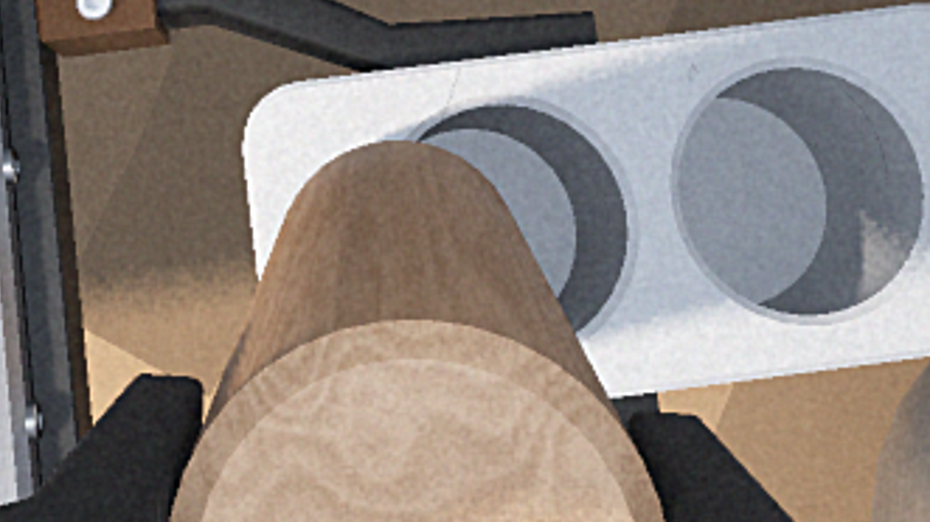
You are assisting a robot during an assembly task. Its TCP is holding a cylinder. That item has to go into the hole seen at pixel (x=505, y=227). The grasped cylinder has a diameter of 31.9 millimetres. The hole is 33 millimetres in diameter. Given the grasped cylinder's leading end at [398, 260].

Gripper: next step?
Tilt the cylinder's rear end 3° right and 10° toward the top of the picture, pivoting on its tip. Shift the cylinder 14.5 mm right and 4.3 mm toward the top of the picture. Then push it straight in.
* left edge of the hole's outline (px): [382, 227]
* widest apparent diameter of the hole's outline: 253 px
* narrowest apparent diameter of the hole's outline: 244 px
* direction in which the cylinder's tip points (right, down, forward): [0.06, 0.03, 1.00]
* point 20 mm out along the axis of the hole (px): [526, 223]
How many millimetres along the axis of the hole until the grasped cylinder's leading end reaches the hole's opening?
Unclear when looking along the axis: probably 0 to 22 mm. A side view would help.
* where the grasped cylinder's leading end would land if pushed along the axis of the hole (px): [397, 260]
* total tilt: 11°
